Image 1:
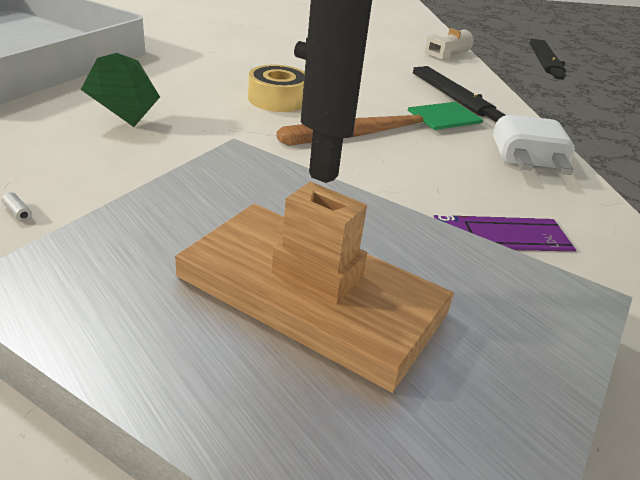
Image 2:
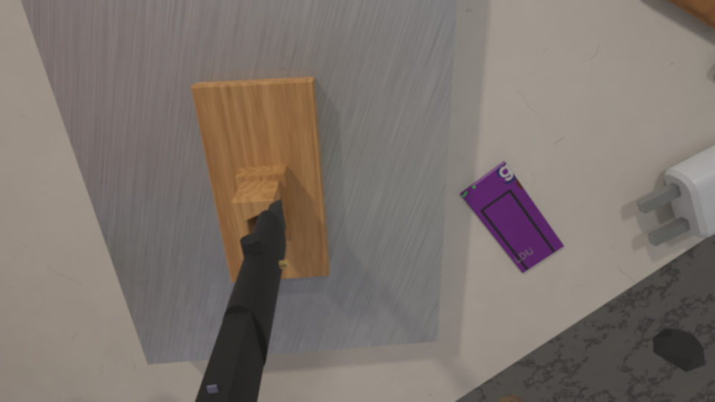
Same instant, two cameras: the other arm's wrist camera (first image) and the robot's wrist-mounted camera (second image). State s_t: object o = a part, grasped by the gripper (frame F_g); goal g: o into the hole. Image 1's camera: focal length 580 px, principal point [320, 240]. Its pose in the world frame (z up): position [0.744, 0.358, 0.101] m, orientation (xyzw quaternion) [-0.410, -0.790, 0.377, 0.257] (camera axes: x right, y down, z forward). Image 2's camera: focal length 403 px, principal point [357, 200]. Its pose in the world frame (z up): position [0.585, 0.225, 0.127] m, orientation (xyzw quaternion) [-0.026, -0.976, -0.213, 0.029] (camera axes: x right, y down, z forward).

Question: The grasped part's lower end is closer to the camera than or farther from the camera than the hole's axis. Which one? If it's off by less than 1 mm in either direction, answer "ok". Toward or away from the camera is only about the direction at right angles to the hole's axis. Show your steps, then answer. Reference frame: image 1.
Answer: Image 1: tip at [320, 178], hole at [326, 201]
Image 2: tip at [278, 210], hole at [256, 230]
Let g be the gap along the axis, d the offset away from image 1's camera, and s the offset to the right in image 1
s ≈ -2.6 mm
In image 1 it looks 6.9 mm out along the axis: 0.85 g + 0.53 d = 6.9
In image 2 it looks -8.0 mm out along the axis: 0.5 g - 0.69 d + 0.53 s = -8.0
Solving: g = 1.5 mm, d = 10.7 mm
Final answer: Farther

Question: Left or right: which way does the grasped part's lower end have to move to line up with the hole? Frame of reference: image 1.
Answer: Right

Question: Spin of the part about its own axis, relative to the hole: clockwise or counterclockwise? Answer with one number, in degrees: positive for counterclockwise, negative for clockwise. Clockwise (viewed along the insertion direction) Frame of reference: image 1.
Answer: 3
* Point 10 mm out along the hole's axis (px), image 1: [330, 172]
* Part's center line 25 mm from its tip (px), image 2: [267, 252]
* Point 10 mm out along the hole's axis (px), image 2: [251, 246]
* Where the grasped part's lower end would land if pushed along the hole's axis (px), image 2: [278, 208]
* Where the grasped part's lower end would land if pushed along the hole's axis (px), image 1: [320, 182]
